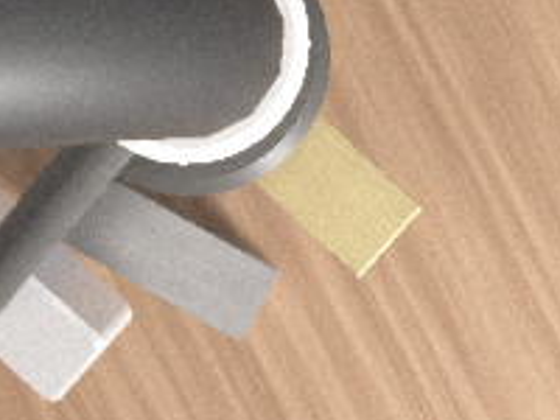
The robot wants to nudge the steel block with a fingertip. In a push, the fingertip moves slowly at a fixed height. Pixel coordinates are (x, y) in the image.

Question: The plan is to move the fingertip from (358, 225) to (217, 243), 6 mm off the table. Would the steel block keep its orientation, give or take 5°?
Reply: No
